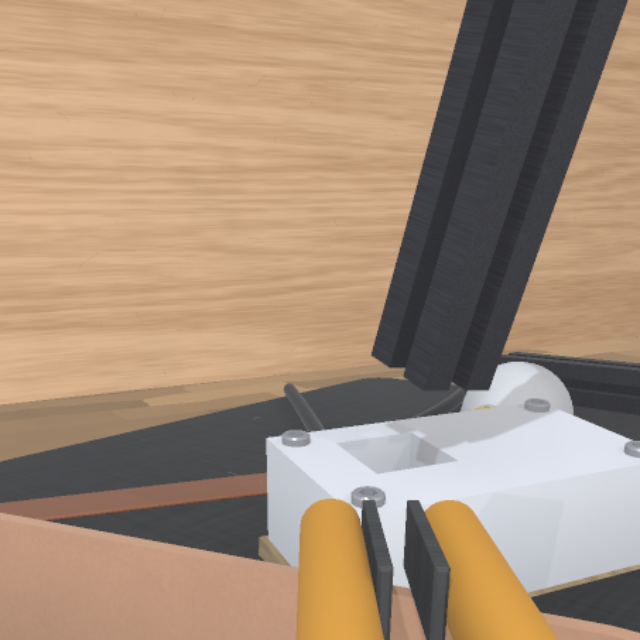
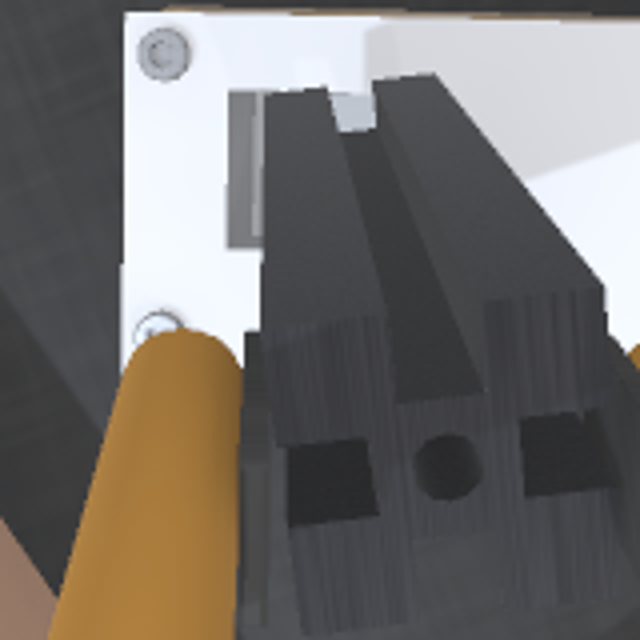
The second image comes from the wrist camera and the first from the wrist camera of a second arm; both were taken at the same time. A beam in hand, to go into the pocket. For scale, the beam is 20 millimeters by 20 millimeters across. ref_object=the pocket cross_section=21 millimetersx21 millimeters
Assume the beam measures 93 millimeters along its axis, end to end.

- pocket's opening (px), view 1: (395, 451)
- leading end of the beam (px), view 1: (429, 372)
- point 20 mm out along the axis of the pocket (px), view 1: (400, 367)
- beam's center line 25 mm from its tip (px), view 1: (463, 263)
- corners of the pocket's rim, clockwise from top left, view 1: (335, 443), (411, 432), (458, 460), (377, 474)
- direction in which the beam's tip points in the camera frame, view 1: [-0.23, 0.85, 0.47]
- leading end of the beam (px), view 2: (358, 167)
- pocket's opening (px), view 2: (305, 172)
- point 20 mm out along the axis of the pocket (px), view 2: (281, 180)
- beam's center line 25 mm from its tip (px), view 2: (372, 214)
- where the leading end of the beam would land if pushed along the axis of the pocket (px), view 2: (373, 161)
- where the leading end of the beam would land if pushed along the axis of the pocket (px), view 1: (424, 444)
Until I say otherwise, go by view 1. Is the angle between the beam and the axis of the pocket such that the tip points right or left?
left
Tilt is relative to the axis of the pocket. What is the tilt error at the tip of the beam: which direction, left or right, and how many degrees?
Left, 13°
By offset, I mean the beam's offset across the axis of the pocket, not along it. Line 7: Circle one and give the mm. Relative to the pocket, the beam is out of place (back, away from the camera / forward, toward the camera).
Back, away from the camera, 6.1 mm
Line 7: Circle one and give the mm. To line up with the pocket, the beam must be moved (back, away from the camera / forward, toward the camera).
Forward, toward the camera, 6.1 mm
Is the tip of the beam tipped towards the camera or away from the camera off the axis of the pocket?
away
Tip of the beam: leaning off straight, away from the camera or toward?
Away
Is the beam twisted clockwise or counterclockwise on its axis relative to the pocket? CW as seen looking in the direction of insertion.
counterclockwise
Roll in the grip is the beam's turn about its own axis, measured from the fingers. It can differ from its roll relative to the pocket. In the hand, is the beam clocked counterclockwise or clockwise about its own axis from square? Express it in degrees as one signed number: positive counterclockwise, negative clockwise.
8
